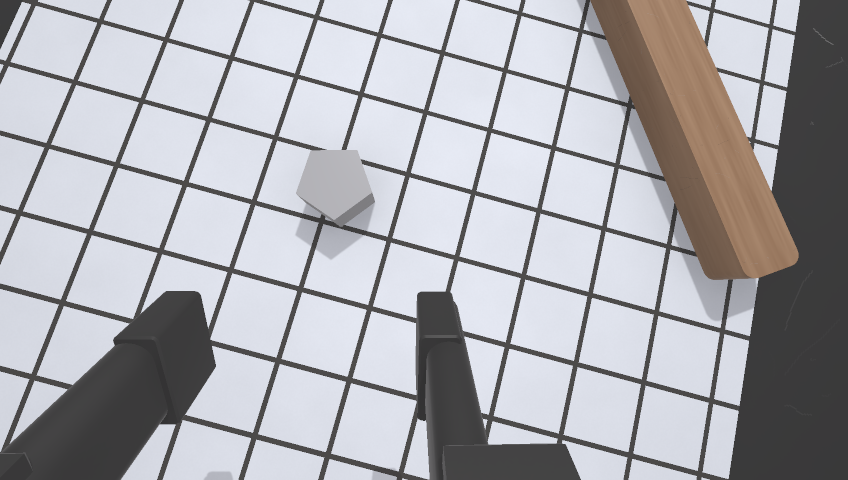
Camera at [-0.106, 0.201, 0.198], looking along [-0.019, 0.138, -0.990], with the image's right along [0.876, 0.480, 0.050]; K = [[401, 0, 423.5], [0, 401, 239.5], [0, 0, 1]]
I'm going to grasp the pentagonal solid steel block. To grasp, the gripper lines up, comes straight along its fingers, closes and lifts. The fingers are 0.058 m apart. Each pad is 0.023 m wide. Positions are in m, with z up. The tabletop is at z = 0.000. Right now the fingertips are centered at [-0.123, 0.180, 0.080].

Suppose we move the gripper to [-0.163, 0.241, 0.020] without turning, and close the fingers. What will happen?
It's held firmly, and lifts cleanly.

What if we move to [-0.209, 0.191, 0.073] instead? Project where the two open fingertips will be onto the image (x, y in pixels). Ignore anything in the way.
[0, 159] and [194, 162]

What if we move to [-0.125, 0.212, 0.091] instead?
[251, 219] and [467, 222]

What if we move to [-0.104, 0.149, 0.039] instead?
[262, 418] and [418, 416]

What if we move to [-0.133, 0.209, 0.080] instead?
[235, 225] and [434, 227]

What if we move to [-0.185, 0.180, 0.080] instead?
[20, 224] and [229, 226]

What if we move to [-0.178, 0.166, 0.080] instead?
[12, 277] and [225, 278]
